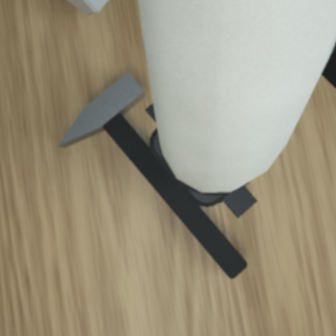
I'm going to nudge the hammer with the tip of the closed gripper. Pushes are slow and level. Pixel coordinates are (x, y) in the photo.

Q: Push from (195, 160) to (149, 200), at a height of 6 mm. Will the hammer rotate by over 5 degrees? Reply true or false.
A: true
